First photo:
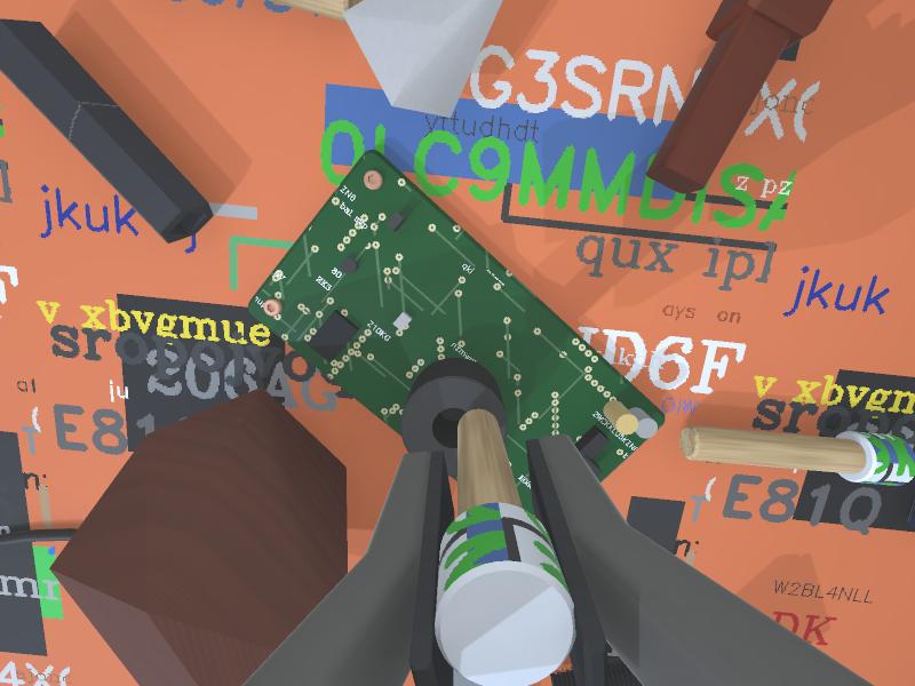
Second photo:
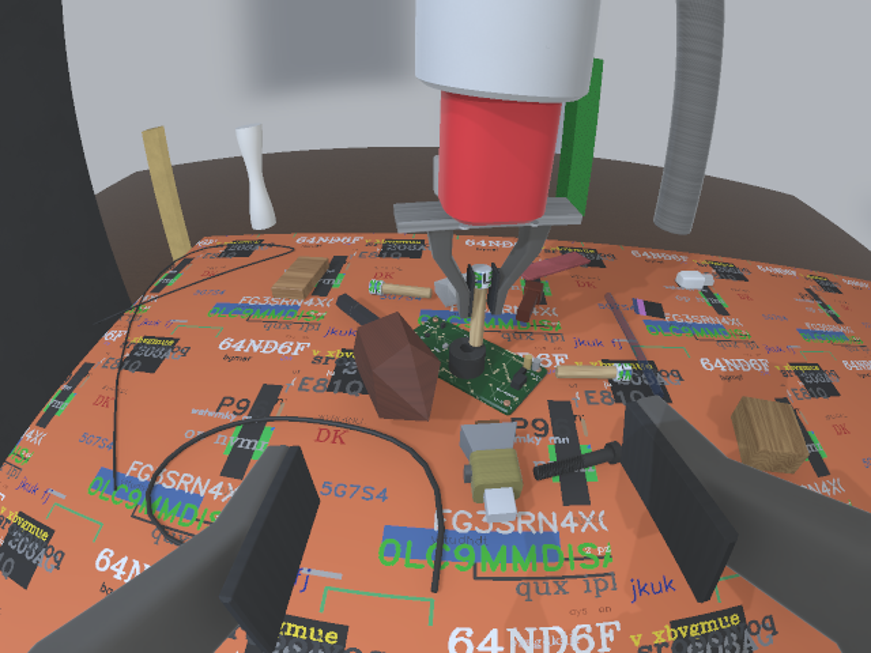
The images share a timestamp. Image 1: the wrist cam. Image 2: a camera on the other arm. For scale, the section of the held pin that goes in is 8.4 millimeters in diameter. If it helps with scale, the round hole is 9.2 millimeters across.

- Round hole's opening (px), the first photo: [453, 428]
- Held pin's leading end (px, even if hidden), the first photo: [478, 427]
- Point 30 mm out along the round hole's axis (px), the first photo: [448, 516]
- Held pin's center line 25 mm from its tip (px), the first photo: [486, 485]
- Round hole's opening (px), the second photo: [467, 347]
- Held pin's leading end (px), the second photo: [475, 343]
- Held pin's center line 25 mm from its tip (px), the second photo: [478, 308]
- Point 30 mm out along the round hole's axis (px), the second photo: [470, 307]
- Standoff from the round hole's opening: 2 mm
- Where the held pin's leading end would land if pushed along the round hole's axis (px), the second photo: [475, 346]
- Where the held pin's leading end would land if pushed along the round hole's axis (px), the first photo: [477, 423]

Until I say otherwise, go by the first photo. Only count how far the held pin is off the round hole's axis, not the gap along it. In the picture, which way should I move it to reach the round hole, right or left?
left

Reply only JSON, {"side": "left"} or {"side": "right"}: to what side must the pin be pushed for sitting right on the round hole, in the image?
{"side": "left"}

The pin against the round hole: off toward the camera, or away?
toward the camera

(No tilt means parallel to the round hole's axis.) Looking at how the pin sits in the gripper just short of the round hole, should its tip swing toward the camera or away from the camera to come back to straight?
Its tip should swing 5° toward the camera.

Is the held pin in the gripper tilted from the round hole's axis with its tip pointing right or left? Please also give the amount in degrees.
1° left

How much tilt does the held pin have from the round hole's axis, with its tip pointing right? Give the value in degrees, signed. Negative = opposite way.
-1
